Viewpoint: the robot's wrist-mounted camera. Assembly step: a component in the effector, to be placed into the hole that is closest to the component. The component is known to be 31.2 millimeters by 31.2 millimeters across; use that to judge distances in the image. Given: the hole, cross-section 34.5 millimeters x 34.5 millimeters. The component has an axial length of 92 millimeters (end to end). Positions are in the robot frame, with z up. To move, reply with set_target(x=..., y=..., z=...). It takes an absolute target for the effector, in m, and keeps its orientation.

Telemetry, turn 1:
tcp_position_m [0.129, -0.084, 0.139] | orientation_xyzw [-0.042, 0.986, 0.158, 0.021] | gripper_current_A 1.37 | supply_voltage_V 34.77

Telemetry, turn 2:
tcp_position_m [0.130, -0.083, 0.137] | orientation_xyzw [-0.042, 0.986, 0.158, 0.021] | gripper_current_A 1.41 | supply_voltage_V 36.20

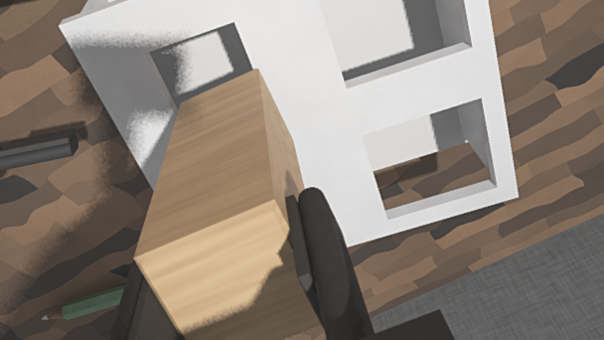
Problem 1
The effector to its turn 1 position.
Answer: set_target(x=0.129, y=-0.084, z=0.139)

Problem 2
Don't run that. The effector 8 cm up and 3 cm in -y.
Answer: set_target(x=0.130, y=-0.113, z=0.217)
